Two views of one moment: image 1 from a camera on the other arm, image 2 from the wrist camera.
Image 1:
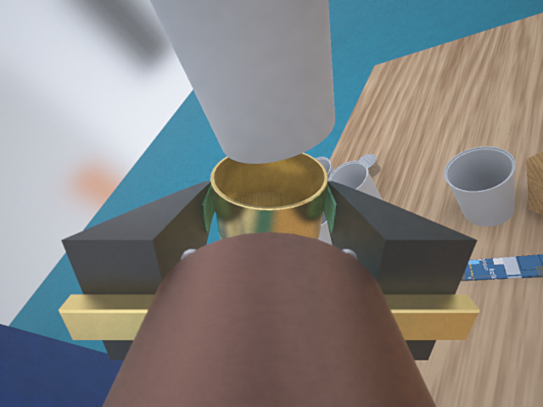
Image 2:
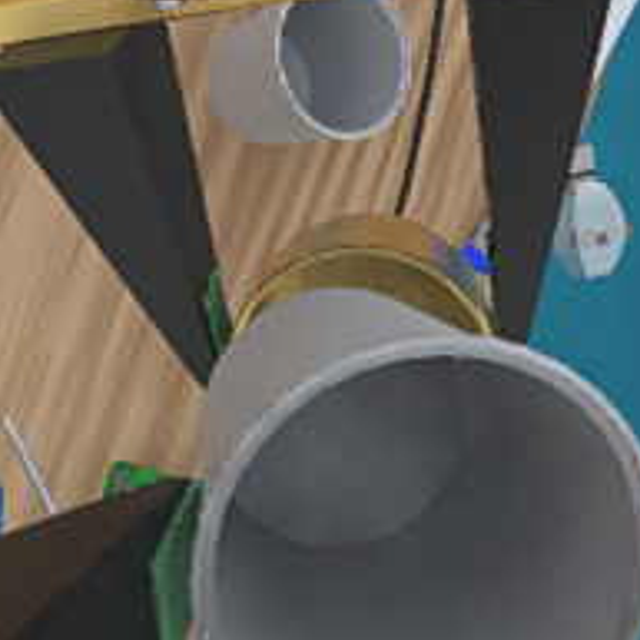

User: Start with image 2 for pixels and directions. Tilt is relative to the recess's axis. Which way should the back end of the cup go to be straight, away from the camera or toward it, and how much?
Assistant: Away from the camera, 8 degrees.
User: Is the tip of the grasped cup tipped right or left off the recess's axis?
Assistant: left
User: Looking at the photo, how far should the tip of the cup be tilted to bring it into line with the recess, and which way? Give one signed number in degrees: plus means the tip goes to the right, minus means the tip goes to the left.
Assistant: 12°
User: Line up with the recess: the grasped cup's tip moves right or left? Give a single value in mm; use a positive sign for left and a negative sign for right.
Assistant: -3
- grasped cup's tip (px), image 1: (276, 129)
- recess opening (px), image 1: (269, 172)
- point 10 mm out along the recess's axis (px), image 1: (269, 153)
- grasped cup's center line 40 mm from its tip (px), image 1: (247, 19)
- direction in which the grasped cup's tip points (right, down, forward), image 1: [0.25, 0.73, 0.64]
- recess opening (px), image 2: (362, 385)
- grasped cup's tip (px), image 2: (338, 424)
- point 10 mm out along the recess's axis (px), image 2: (359, 403)
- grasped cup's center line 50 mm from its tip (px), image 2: (398, 518)
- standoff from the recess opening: 21 mm
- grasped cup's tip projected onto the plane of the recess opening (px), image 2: (347, 385)
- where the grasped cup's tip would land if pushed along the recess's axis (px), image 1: (275, 173)
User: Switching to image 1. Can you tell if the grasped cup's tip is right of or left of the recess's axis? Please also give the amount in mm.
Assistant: right, 3 mm
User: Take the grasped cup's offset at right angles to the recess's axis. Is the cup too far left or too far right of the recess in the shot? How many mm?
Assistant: Right, 3 mm
